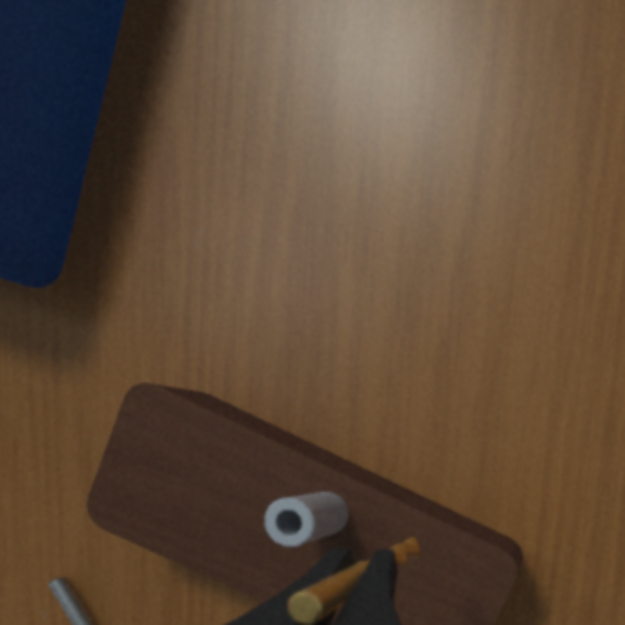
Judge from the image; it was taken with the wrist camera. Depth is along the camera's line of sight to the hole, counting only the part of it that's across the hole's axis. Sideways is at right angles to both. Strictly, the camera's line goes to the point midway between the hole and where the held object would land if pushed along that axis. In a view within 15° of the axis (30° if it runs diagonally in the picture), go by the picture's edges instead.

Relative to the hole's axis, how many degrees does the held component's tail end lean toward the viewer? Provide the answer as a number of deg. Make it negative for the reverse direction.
-1.4

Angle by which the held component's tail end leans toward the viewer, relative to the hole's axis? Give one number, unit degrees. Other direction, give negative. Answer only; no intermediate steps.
-1.4

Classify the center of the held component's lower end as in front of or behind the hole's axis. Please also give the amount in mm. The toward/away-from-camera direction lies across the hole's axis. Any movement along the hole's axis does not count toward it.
in front, 24.5 mm

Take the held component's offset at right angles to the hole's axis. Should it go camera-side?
No.

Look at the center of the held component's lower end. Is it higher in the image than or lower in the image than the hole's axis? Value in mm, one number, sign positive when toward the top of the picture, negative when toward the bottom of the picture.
-14.2

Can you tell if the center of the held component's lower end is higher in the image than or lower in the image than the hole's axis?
lower
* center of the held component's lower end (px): (414, 547)
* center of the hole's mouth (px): (288, 522)
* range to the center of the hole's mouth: 15.9 cm
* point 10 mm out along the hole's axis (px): (268, 527)
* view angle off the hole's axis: 22.8 degrees
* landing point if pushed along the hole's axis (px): (419, 544)
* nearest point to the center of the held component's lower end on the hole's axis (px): (279, 524)
